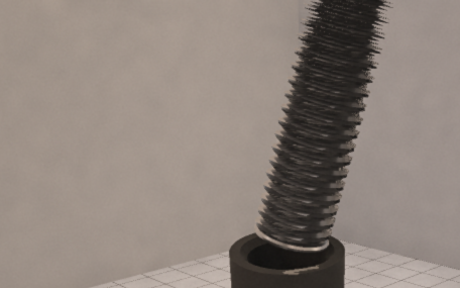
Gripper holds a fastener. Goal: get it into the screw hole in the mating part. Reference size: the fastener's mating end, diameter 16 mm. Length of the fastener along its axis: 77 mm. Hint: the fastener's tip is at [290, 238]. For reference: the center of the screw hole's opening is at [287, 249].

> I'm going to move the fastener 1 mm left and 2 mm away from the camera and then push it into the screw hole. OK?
No. That move goes the wrong way. Tilt the fastener's tail end 14° left, pivoting on its leading end. Move the fastener 1 mm left and 2 mm towards the camera. Then slide it straight in.
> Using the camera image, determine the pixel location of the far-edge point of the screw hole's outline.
[287, 234]
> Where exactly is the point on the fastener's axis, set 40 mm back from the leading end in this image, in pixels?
[342, 33]
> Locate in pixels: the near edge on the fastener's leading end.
[291, 251]
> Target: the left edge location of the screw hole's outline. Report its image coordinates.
[246, 250]
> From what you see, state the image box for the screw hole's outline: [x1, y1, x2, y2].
[246, 234, 327, 266]
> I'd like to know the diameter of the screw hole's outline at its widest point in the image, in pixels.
80 px
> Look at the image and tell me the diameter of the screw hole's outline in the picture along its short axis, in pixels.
32 px
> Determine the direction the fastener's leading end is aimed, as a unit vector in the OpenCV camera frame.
[-0.25, 0.87, 0.42]
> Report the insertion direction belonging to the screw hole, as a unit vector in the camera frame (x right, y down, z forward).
[0.00, 0.89, 0.46]
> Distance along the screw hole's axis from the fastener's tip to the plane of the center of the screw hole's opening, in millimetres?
2 mm
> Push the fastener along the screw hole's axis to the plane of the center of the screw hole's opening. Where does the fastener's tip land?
[290, 246]
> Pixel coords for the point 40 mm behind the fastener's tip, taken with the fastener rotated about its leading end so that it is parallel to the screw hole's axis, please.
[286, 26]
